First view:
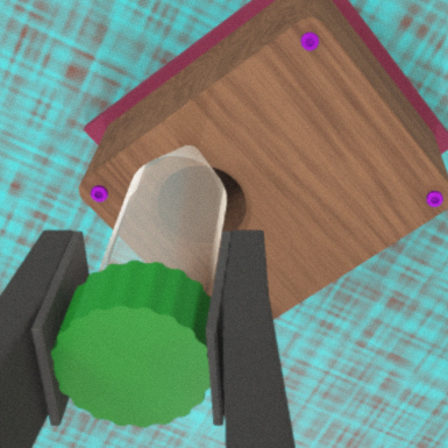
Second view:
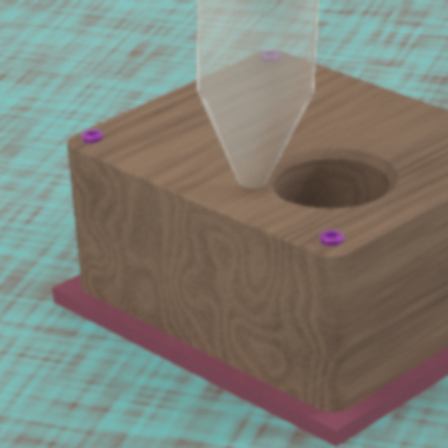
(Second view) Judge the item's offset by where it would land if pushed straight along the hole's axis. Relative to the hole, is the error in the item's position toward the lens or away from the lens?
Toward the lens

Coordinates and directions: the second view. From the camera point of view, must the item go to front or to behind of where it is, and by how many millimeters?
To behind, 4.8 mm

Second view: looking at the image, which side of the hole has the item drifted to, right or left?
left

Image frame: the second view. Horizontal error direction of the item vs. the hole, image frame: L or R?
L

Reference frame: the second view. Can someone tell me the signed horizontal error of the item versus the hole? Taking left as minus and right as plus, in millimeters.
-16.5 mm

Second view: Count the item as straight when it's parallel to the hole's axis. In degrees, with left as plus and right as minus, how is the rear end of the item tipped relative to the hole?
-3.5°

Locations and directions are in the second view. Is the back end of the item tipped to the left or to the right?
right

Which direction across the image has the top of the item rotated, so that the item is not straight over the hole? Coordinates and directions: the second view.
Right
